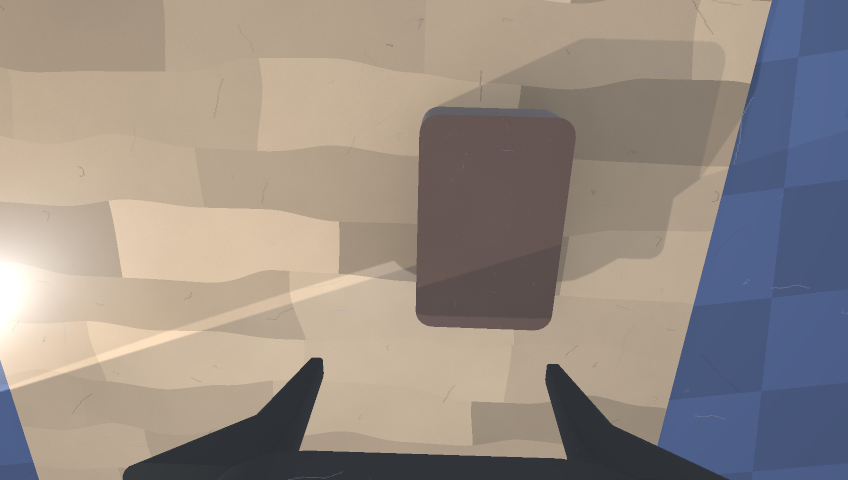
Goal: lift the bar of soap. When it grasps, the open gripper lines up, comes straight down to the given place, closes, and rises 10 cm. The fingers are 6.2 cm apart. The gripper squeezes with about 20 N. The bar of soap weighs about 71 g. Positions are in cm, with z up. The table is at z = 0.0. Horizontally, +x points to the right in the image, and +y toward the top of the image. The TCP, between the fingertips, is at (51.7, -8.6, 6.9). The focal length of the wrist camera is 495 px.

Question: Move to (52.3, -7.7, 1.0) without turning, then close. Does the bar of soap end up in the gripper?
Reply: No
